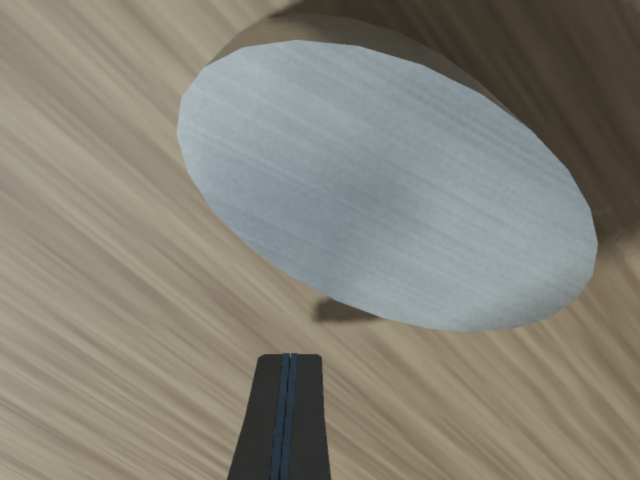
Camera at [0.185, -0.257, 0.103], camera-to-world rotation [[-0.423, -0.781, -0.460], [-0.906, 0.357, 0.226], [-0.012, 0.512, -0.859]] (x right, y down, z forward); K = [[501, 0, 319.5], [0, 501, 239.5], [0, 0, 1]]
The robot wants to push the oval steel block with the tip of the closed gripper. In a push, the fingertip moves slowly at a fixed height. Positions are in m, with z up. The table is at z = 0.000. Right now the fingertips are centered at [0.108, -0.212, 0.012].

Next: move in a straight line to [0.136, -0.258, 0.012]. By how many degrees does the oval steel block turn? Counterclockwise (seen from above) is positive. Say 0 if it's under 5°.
30
